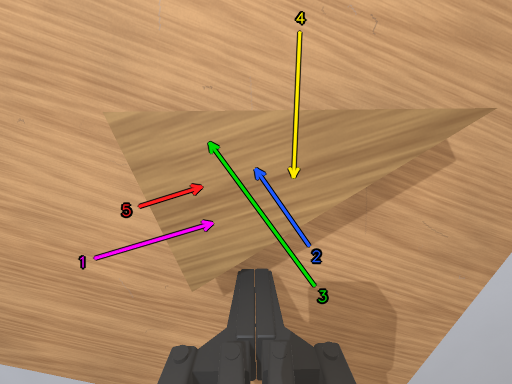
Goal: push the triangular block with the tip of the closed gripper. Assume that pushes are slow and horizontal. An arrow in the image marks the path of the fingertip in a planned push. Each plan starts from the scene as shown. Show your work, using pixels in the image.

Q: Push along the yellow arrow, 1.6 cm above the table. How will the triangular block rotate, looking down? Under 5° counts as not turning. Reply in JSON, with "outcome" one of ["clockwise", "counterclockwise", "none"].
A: Center of mass: (257, 173)
Path: (299, 32) to (293, 176)
Looking along the push, its line passes 1.4 cm left of the center of mass.
Pushing on the left turns it clockwise.
Answer: {"outcome": "clockwise"}

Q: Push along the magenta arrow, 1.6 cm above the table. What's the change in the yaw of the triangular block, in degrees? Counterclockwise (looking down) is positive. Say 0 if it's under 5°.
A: Center of mass: (257, 173)
Path: (95, 258) to (211, 223)
Looking along the push, its line passes 1.4 cm right of the center of mass.
Pushing on the right turns it counterclockwise.
Answer: 7
